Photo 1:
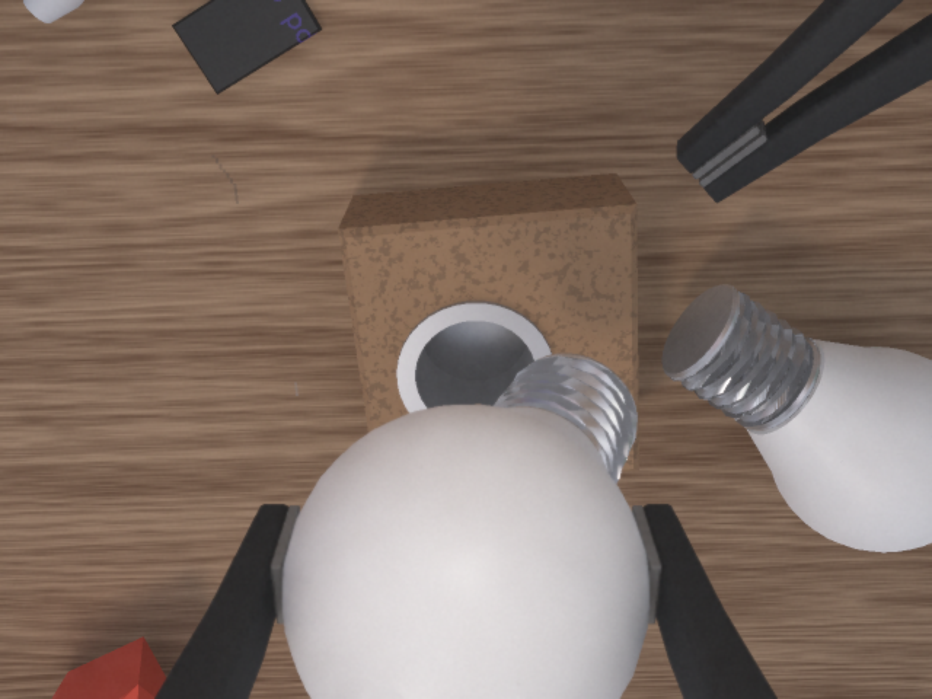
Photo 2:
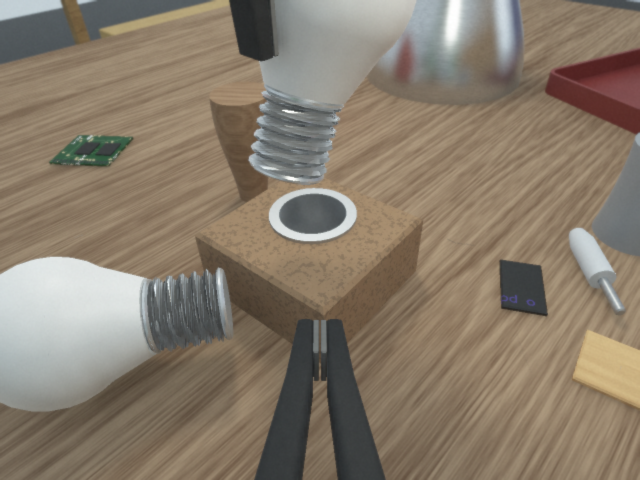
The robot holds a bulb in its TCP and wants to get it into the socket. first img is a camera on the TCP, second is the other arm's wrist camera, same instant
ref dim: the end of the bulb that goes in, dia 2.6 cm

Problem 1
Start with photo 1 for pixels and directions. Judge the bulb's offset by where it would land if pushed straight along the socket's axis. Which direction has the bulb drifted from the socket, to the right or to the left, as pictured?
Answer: It has drifted to the right.

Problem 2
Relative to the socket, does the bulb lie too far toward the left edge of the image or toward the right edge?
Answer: It lies too far toward the right edge.

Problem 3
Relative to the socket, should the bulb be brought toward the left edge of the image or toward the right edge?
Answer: It should be brought toward the left edge.

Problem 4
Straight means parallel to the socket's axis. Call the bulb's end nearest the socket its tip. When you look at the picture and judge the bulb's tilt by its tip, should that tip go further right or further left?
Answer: The tip should go further left.

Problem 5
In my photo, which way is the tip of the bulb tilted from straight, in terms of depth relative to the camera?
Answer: Away from the camera

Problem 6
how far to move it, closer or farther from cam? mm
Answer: farther, 5.1 mm
